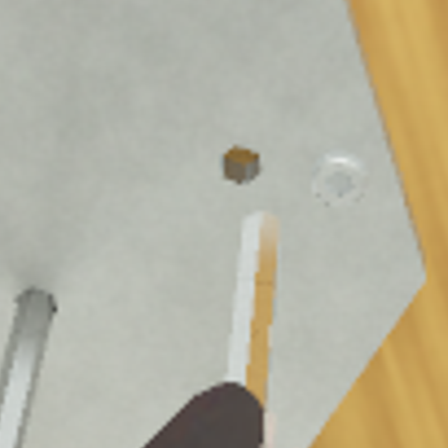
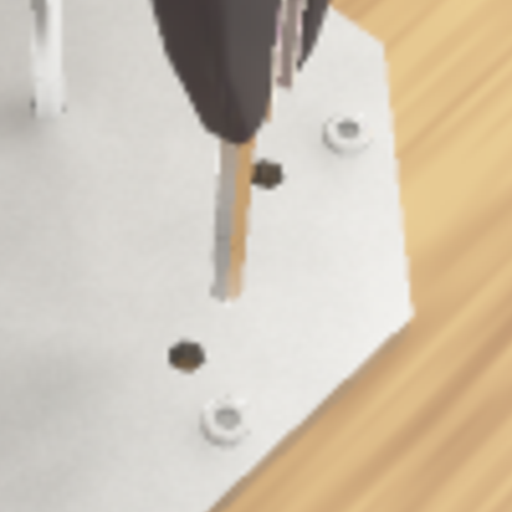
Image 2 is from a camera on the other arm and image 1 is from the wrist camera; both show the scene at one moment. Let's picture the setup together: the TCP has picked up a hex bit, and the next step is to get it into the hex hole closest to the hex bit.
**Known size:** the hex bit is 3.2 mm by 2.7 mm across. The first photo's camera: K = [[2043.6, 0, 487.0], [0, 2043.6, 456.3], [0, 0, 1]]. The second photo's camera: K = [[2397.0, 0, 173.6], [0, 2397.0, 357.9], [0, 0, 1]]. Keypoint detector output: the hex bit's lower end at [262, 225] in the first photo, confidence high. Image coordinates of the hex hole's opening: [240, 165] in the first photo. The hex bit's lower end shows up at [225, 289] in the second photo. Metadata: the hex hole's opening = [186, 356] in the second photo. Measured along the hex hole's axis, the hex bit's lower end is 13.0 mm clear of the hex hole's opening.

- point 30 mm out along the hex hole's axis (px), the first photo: [216, 372]
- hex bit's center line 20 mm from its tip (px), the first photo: [248, 373]
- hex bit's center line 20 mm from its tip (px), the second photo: [236, 155]
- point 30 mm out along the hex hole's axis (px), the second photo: [197, 166]
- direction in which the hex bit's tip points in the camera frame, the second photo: [-0.02, 0.52, 0.85]
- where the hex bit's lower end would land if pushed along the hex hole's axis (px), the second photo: [219, 366]
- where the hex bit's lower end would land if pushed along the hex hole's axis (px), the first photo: [269, 144]
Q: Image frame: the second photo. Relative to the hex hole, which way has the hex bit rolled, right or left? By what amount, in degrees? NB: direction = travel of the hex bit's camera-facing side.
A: Hard to tell from this view: somewhere between 35 degrees left and 5 degrees left. I'd look again from closer, or from another side.
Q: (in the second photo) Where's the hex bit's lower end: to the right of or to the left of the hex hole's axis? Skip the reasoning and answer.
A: right
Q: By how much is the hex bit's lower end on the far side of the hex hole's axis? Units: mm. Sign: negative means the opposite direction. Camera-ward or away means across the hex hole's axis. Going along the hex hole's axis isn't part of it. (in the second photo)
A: -1
